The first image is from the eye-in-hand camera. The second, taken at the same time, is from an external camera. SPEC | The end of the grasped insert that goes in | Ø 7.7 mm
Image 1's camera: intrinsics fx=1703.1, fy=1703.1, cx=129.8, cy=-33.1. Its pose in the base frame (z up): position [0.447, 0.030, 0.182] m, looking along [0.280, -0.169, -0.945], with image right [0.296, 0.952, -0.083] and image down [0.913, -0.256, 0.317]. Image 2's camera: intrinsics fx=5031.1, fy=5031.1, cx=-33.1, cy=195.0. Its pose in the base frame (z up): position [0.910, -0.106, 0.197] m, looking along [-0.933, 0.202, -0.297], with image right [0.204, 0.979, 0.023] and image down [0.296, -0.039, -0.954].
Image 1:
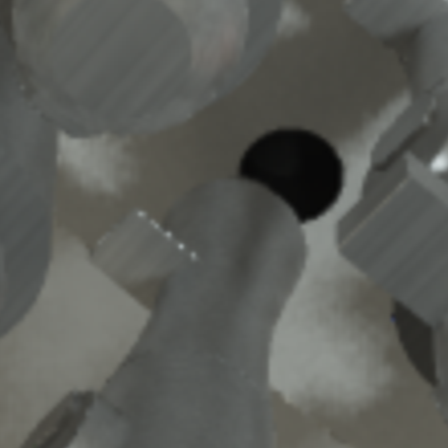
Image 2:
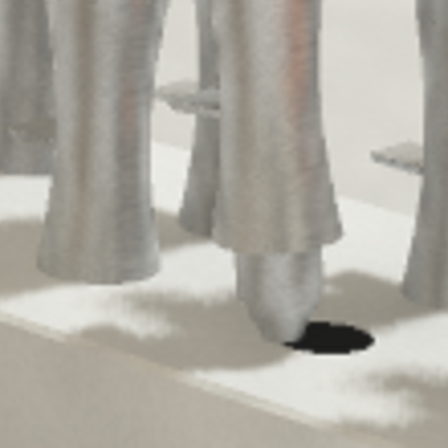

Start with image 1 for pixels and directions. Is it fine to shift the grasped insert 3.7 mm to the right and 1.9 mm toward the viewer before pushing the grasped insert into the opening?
Not yet. Swing the grasped insert's rear end 5° to the right and 2° away from the viewer, pivoting on its leading end. Then make that move, and slide it straight in.
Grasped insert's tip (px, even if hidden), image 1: (245, 199)
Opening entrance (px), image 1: (291, 176)
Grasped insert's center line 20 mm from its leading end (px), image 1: (214, 313)
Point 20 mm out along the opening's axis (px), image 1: (292, 298)
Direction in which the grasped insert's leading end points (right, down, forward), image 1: [0.17, -0.28, 0.94]
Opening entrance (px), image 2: (325, 338)
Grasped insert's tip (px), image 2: (282, 337)
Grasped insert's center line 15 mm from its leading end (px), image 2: (274, 172)
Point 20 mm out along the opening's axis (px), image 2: (335, 120)
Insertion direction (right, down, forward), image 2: [-0.02, 0.95, 0.30]
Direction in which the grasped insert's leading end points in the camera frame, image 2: [0.06, 0.96, 0.25]
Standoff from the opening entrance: 0.5 mm
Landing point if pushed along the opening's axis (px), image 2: (282, 343)
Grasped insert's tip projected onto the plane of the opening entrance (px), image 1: (245, 196)
